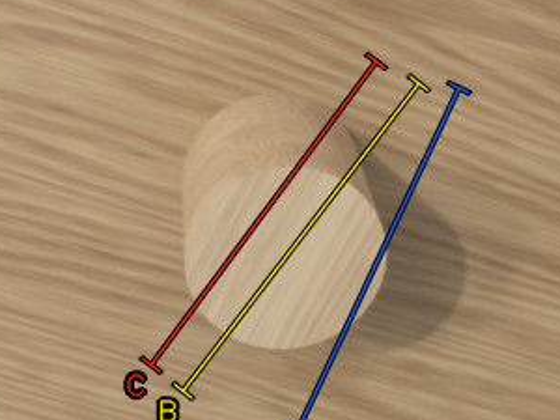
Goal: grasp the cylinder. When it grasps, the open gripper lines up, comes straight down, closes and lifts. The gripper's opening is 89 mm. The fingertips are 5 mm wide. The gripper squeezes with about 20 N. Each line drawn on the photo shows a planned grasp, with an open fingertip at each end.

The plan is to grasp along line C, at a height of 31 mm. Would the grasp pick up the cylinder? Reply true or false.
true
